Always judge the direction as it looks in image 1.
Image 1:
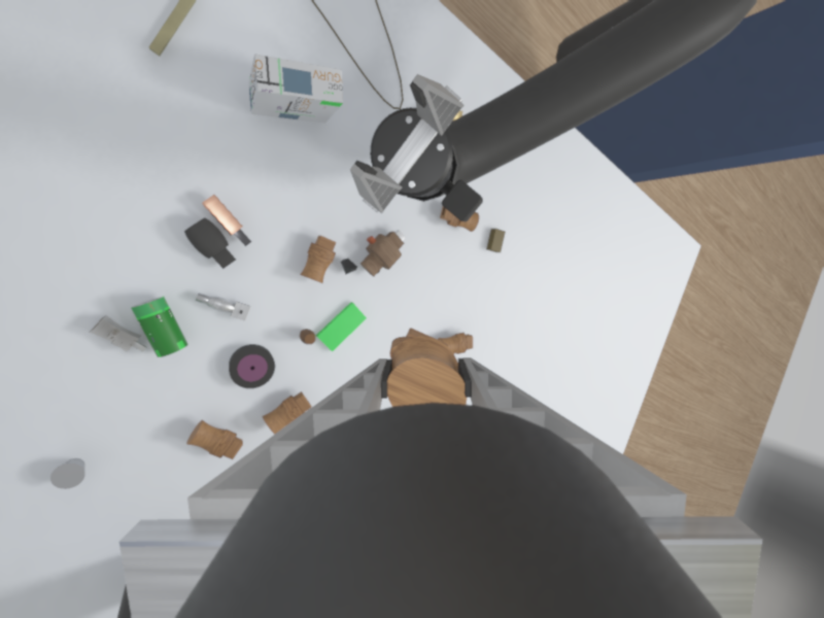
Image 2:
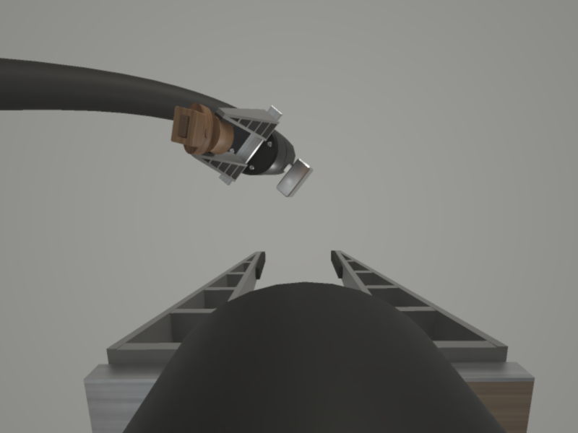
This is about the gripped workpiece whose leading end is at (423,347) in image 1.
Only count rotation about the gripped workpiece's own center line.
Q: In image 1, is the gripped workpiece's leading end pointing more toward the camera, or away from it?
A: Away
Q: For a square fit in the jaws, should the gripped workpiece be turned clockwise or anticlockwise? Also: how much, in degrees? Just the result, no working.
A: Anticlockwise, 25.7°
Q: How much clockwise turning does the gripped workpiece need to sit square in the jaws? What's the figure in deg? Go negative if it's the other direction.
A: -25.7
